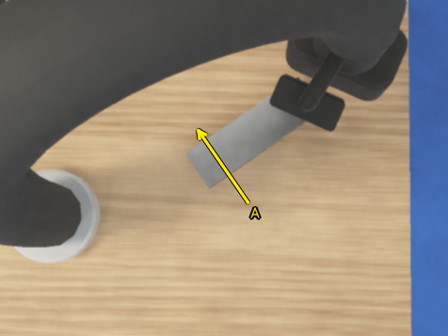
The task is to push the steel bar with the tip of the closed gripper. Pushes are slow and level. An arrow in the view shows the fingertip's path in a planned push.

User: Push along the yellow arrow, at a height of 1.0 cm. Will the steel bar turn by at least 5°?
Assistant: Yes.
